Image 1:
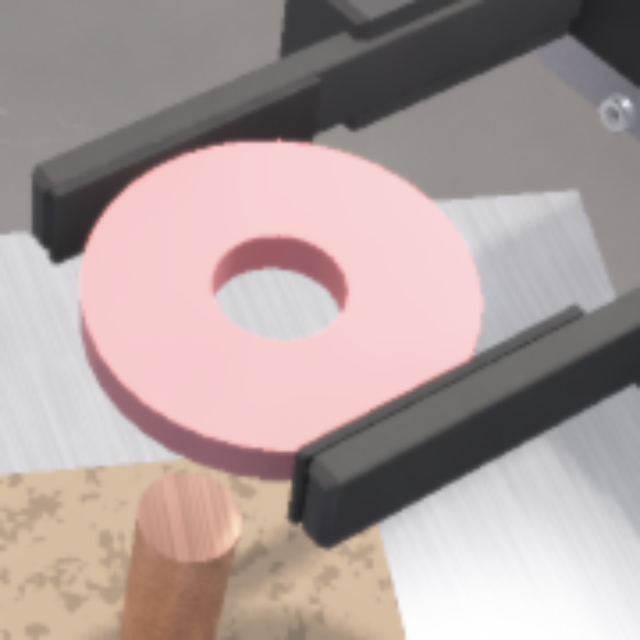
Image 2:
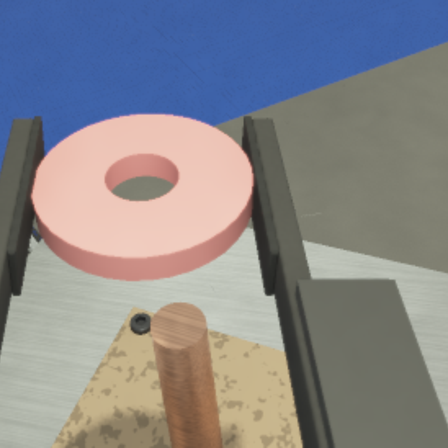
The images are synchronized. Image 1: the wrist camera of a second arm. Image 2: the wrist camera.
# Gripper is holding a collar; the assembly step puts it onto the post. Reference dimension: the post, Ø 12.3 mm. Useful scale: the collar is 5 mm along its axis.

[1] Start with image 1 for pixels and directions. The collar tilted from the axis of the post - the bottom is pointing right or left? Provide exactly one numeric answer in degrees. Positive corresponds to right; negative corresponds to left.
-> 3
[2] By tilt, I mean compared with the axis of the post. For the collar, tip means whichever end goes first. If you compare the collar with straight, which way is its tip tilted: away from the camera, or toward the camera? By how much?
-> Toward the camera, 2 degrees
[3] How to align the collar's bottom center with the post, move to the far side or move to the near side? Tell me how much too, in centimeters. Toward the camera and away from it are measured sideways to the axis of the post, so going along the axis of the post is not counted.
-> Near side, 0.17 cm
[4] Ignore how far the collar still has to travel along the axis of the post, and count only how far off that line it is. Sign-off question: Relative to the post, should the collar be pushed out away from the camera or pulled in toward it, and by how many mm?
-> In toward the camera, 1.7 mm
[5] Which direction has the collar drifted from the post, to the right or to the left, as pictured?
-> It has drifted to the right.
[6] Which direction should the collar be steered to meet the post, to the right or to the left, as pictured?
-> It should be steered to the left.
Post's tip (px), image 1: (189, 516)
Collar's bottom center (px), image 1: (275, 320)
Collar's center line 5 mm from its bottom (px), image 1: (279, 289)
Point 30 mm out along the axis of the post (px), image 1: (215, 373)
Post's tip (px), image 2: (178, 324)
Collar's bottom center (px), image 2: (143, 199)
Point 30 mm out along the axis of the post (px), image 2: (161, 218)
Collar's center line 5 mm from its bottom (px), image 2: (142, 178)
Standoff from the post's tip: 3.91 cm
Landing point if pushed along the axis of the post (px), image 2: (168, 344)
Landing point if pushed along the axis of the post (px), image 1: (233, 512)
